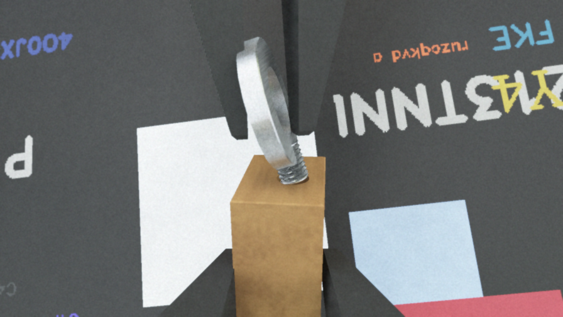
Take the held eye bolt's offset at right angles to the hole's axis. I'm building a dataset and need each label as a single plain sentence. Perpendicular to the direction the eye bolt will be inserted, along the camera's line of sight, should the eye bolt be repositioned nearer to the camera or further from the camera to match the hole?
It should be repositioned further from the camera.
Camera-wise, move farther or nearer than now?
Farther
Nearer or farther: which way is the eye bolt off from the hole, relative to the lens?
Nearer
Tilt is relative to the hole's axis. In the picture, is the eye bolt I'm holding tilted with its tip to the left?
No
